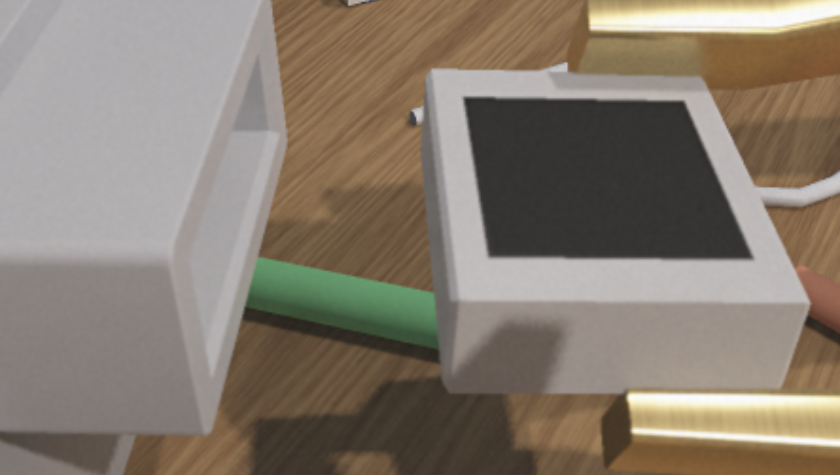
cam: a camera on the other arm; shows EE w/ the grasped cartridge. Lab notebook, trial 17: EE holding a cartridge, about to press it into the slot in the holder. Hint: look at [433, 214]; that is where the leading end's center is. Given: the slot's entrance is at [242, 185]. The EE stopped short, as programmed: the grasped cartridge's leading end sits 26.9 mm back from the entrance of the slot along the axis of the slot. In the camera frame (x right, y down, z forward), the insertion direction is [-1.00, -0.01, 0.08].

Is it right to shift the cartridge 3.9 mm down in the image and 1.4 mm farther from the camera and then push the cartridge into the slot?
No. That move goes the wrong way. Swing the cartridge's rear end 8° closer to the camera, pivoting on its leading end. Shift the cartridge 3.9 mm up in the image and 1.4 mm farther from the camera. Then slide it straight in.
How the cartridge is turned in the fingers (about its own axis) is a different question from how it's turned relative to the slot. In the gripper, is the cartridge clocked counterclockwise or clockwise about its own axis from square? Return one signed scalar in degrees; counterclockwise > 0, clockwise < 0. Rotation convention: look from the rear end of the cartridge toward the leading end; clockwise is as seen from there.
-27
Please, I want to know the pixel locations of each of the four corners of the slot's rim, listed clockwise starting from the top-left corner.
[266, 40], [277, 130], [212, 362], [193, 260]
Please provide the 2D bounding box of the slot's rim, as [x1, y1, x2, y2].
[193, 40, 277, 362]
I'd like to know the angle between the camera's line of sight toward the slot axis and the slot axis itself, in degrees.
78°
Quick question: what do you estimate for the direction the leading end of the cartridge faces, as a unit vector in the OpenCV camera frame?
[-1.00, -0.01, -0.06]
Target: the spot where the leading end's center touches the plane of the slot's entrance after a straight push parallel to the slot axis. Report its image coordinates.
[239, 213]
